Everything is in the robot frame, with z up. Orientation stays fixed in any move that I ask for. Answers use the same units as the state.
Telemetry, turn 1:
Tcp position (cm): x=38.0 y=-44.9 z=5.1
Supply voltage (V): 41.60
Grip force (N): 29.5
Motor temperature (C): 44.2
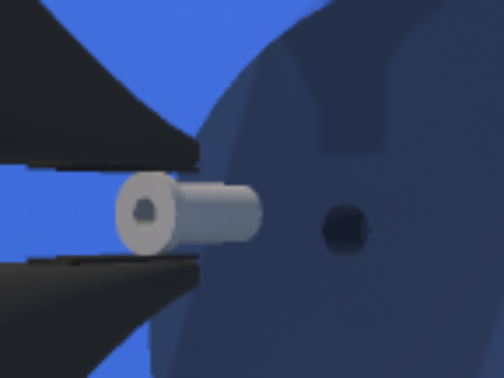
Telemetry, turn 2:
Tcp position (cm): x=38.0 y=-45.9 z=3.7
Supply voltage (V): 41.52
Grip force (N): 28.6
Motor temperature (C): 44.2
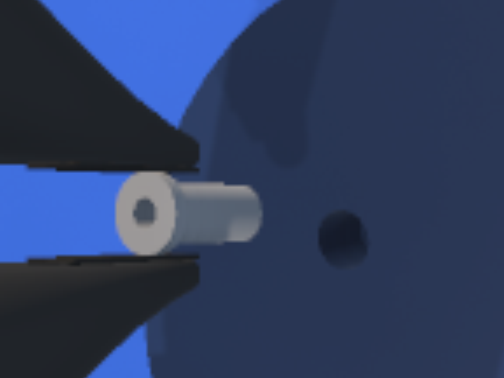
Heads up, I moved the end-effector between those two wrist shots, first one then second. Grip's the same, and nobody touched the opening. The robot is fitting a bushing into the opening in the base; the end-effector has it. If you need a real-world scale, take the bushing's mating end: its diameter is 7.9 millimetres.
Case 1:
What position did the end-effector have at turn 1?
x=38.0 y=-44.9 z=5.1

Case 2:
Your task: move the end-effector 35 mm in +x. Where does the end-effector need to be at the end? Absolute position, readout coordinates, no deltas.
x=41.5 y=-45.9 z=3.7
